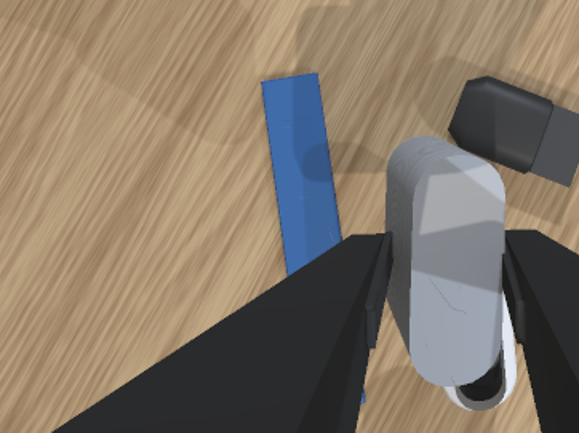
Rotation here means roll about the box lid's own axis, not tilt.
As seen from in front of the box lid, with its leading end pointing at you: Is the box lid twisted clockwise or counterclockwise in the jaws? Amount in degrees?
Counterclockwise, 3°
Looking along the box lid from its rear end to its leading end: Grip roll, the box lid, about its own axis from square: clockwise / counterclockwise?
Clockwise
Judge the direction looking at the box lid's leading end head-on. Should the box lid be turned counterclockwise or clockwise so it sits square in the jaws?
Clockwise
